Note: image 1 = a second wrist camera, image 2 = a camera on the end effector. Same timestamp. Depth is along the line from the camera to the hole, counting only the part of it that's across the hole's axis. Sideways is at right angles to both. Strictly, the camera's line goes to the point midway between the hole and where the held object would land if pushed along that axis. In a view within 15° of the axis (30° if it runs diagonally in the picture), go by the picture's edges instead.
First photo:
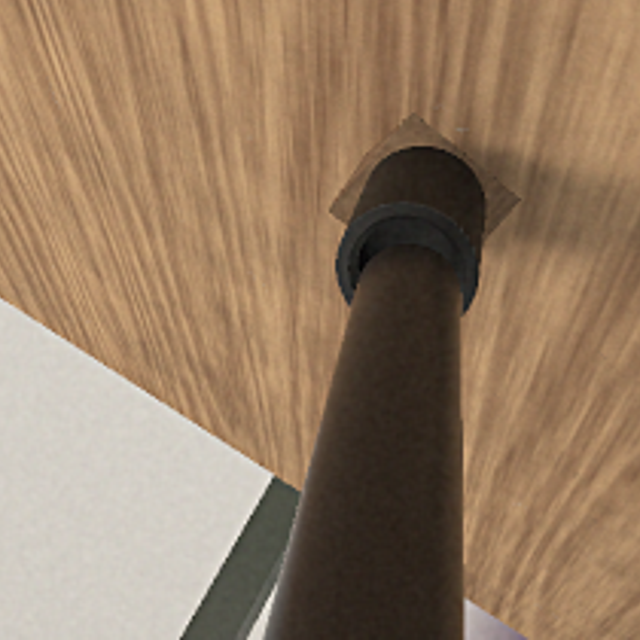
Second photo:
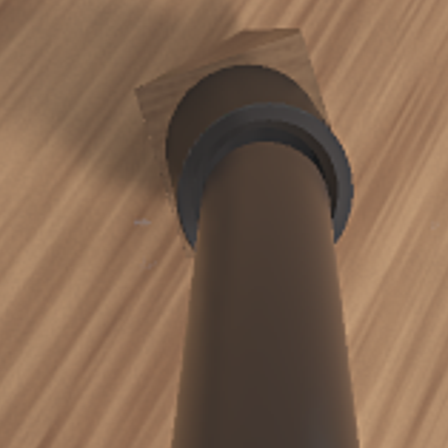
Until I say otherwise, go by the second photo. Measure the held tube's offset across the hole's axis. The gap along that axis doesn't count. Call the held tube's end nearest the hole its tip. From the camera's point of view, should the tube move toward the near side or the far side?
Toward the far side.
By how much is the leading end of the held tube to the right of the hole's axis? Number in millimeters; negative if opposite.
-0.9
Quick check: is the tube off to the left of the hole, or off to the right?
It's off to the left.
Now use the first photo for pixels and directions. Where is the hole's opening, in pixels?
(406, 271)
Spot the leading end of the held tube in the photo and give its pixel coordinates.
(408, 296)
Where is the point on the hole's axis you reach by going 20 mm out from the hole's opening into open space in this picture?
(392, 325)
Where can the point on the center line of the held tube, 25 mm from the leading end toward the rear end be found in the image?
(400, 357)
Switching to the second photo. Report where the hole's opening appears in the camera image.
(265, 193)
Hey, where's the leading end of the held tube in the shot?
(265, 205)
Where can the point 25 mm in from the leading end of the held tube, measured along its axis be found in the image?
(265, 266)
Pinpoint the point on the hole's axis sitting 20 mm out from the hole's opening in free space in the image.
(281, 231)
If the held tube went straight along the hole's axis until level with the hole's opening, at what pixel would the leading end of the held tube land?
(258, 188)
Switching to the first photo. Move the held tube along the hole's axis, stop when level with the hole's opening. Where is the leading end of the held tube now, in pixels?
(414, 272)
